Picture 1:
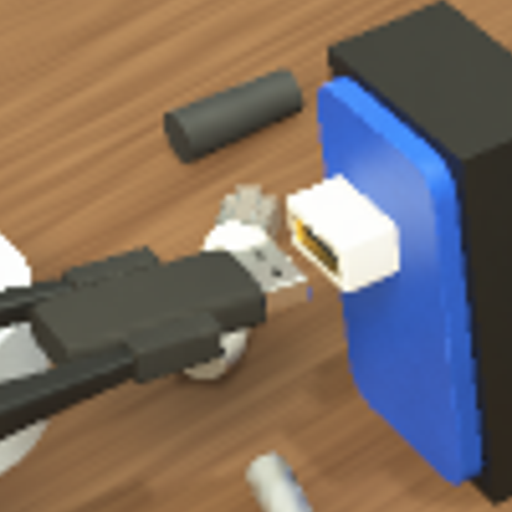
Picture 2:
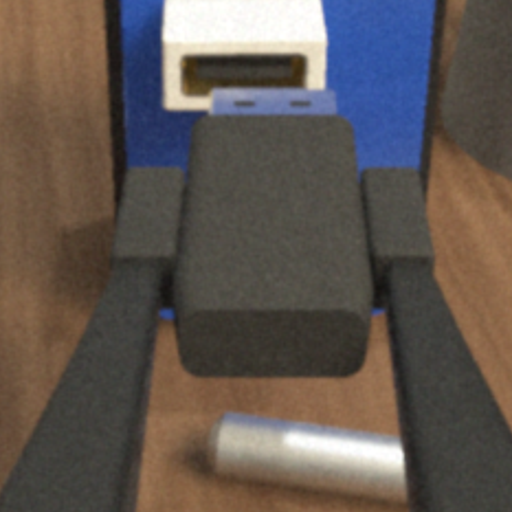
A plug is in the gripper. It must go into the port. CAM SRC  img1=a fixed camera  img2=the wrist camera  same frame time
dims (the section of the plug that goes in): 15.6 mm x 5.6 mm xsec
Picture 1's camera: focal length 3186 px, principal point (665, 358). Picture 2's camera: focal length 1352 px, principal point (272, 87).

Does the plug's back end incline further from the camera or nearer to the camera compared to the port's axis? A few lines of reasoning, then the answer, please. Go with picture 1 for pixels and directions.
If it were straight, the plug would be seen about 70° from end-on
It's seen about 68° from end-on
Its back end leans 70 - 68 = 2° nearer to the camera, so its leading end points further from the camera
Answer: Nearer
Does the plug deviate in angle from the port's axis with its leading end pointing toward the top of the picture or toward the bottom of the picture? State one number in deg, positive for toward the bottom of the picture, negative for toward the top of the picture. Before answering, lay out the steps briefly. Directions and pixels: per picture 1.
Leading end at (290, 270)
30 mm back along its center line: (145, 313)
If it were straight, that would be at (150, 330)
The difference has a component of 17.4 px toward the top of the picture
At about 5.38 px/mm, that's 17.4 / 5.38 = 3.2 mm
Its back end leans asin(3.2 / 30) = 6° that way, so its leading end points toward the bottom of the picture
Answer: 6
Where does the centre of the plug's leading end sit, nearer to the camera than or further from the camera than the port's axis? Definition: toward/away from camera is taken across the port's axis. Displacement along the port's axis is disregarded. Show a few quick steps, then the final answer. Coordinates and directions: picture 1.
Picture 1: leading end at (290, 270), port at (316, 246)
Picture 2: leading end at (272, 107), port at (244, 75)
Let g be the gap along the axis, d the offset away from picture 1's camera, and s the offset downward in picture 1
s ≈ 2.2 mm
In picture 1 it looks 6.4 mm out along the axis: 0.94 g + 0.35 d = 6.4
In picture 2 it looks 3.4 mm across the axis (right is positive): -0.81 d + 0.59 s = 3.4
Solving: g = 7.8 mm, d = -2.6 mm
Answer: Nearer
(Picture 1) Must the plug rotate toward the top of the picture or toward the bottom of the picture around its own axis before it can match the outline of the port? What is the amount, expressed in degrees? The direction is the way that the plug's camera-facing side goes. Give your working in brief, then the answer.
Across its leading end, its midline runs from (289, 257) to (290, 282)
Matched to the port, that would run from (289, 258) to (290, 282)
So it's rolled about 1° toward the top of the picture
Answer: Down, 1°
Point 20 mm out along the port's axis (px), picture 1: (225, 285)
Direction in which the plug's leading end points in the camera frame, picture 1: [0.84, -0.28, 0.46]
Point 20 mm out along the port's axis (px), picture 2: (248, 162)
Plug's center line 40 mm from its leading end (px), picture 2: (272, 287)
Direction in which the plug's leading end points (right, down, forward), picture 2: [0.00, -0.43, 0.90]
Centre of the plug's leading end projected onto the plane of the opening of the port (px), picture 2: (269, 75)
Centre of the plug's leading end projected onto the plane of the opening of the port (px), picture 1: (325, 254)
